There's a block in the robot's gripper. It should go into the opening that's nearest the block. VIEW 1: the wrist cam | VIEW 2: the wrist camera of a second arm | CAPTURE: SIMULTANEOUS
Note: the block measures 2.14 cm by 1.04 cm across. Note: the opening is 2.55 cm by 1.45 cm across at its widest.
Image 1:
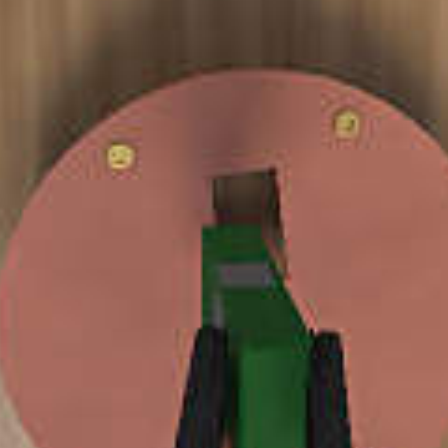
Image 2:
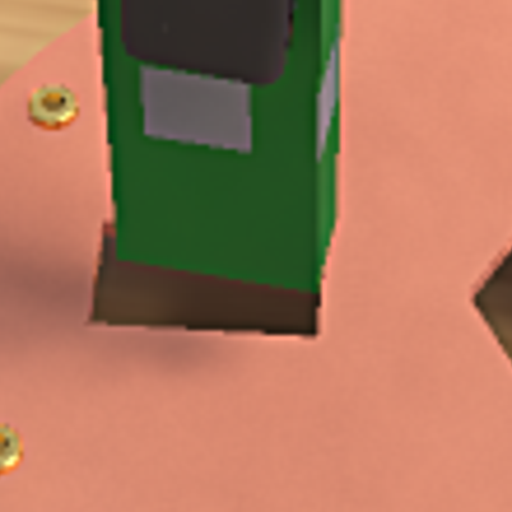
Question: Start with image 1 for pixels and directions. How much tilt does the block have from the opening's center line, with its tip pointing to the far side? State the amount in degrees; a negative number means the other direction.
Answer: 0.0
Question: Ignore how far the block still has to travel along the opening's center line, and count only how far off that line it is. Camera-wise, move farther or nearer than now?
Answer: Nearer
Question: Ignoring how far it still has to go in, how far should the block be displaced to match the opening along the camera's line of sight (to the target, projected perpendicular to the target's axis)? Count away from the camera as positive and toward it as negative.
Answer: -1 mm
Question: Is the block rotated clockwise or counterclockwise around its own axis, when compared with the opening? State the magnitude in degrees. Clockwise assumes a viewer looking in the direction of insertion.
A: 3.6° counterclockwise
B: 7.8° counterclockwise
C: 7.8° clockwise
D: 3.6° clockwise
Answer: C
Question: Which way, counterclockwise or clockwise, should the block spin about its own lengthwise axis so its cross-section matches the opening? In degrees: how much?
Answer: Counterclockwise, 7.8°
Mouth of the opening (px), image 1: (250, 229)
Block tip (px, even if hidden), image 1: (227, 276)
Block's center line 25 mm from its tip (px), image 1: (245, 328)
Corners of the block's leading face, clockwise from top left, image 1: (205, 228), (250, 227), (248, 321), (204, 323)
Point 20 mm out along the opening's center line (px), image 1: (265, 261)
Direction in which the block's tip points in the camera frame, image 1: [-0.17, -0.24, 0.96]
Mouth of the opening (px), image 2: (208, 277)
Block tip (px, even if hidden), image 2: (228, 242)
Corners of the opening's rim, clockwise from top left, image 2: (102, 220), (326, 233), (317, 337), (86, 323)
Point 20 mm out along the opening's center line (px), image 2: (203, 164)
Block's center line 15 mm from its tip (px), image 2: (225, 150)
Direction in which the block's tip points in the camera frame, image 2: [-0.01, 0.63, 0.78]
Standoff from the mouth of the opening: 16 mm
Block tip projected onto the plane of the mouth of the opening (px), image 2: (230, 332)
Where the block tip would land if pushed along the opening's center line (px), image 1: (217, 248)
